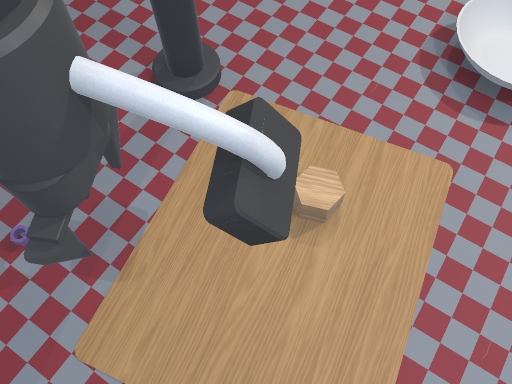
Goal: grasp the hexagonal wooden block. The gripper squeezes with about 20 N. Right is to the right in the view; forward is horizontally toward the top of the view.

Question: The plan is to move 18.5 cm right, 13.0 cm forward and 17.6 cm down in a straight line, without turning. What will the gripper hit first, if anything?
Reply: The hexagonal wooden block
